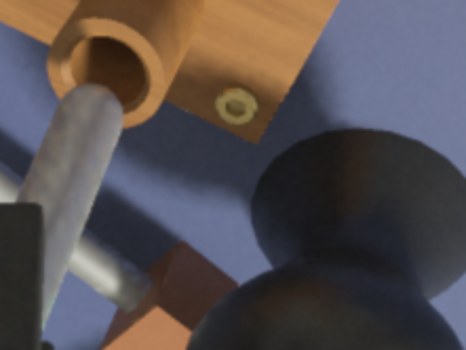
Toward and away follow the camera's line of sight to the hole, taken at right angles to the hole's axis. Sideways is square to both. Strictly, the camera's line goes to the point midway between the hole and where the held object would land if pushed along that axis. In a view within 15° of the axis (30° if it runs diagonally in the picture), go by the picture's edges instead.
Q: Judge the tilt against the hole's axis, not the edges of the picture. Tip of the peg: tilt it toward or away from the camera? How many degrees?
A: Away, 11°

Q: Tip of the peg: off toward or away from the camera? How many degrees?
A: Toward, 11°

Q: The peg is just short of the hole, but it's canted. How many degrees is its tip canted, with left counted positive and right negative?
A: +6°
